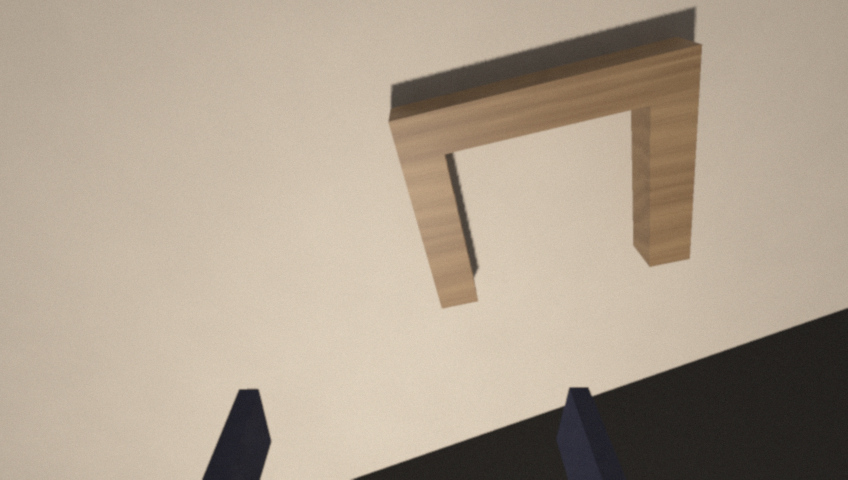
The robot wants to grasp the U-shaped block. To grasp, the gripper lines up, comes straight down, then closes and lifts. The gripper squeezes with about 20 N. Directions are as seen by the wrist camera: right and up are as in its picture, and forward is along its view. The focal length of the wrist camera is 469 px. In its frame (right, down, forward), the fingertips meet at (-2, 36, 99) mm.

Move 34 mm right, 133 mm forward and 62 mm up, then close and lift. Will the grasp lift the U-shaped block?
No

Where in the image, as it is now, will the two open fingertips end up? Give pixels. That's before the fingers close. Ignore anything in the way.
(426, 188) and (552, 188)

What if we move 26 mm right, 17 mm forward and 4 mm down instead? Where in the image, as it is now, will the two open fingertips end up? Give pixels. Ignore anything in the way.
(395, 404) and (646, 402)
